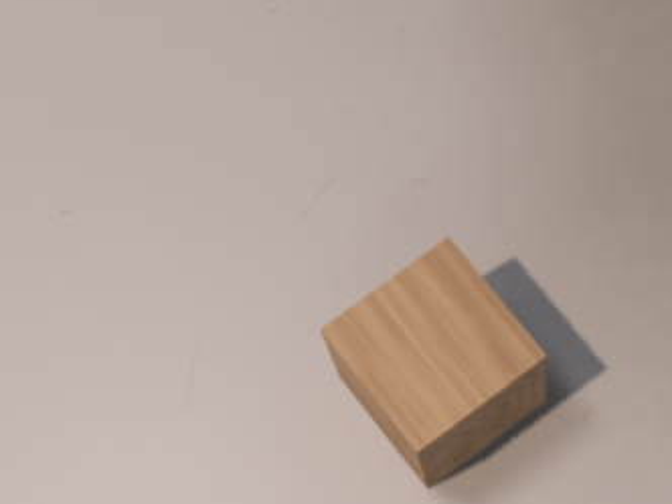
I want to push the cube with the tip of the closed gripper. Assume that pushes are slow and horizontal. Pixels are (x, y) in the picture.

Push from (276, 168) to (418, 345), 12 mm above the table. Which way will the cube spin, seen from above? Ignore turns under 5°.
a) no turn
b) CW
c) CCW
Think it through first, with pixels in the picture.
In the picture, it goes mostly down.
The center of mass is at (437, 367). Projected to the push's height, it's at (439, 373).
The push's line passes through the center of mass.
Pushing down, through the center of mass, slides it with almost no turn.
Answer: a
